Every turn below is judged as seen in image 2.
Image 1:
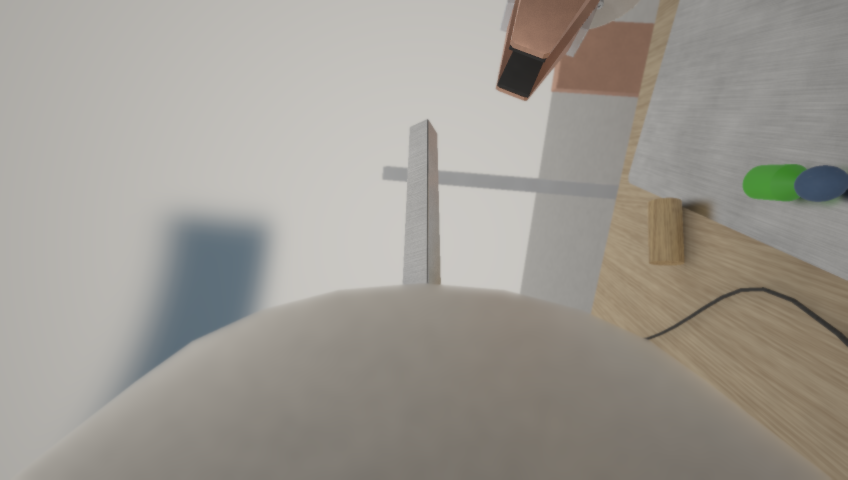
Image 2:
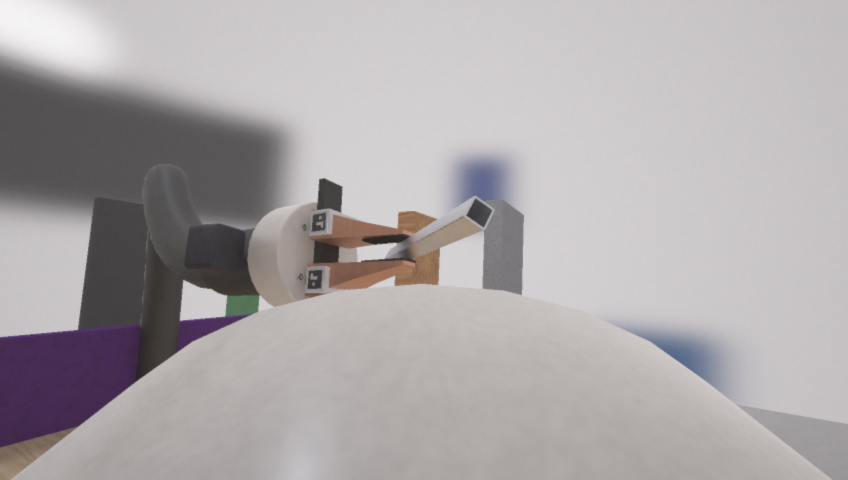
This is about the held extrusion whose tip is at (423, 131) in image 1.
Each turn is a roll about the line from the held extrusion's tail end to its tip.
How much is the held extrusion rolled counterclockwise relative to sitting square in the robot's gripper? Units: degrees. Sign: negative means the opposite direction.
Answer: -28.8
